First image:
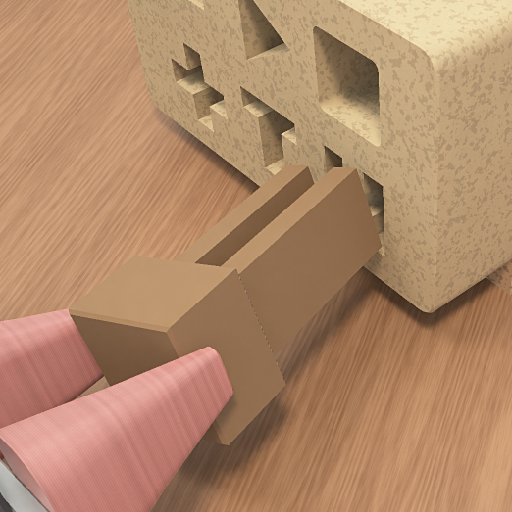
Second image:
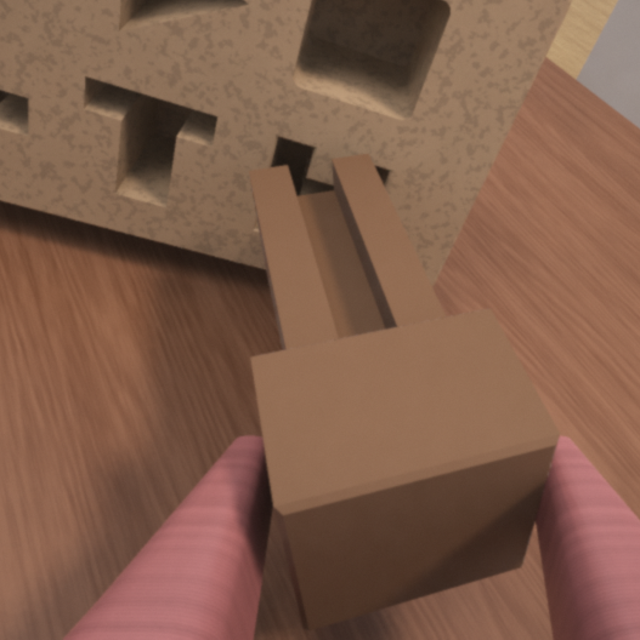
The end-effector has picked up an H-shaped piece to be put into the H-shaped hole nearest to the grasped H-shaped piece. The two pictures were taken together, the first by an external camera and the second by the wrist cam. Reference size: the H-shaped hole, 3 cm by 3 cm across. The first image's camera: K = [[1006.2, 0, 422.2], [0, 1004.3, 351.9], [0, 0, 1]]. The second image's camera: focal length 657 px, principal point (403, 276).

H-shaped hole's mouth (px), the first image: (353, 201)
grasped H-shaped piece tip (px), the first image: (336, 203)
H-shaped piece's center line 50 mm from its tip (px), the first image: (245, 288)
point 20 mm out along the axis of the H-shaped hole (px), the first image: (307, 227)
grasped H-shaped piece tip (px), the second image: (313, 208)
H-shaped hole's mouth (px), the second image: (320, 201)
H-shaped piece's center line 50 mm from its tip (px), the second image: (357, 344)
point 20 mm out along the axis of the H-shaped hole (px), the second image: (312, 244)
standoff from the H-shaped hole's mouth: 6.4 mm
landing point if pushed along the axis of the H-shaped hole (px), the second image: (316, 195)
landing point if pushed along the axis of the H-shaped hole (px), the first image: (350, 195)
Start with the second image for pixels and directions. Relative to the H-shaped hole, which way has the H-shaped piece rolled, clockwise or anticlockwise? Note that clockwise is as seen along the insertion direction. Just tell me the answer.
anticlockwise
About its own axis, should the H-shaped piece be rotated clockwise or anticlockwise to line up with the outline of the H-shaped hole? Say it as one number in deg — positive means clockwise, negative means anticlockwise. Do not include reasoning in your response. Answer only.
19
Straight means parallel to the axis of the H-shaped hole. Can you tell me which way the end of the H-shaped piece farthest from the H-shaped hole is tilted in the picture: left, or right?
Right
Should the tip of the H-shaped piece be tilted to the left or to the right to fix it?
The tip should be tilted to the right.
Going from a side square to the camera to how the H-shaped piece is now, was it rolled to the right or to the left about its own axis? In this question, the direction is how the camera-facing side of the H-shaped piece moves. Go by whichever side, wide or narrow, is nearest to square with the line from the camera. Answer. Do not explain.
right
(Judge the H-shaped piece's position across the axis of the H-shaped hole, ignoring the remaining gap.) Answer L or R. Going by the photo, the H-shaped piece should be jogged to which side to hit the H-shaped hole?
R
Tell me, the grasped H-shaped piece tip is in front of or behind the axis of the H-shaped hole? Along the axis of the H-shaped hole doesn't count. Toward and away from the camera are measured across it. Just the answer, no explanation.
in front
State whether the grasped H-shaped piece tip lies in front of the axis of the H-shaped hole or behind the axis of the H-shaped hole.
in front
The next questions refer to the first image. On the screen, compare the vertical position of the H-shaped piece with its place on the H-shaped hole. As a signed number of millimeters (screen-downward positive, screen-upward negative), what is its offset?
-2.1 mm
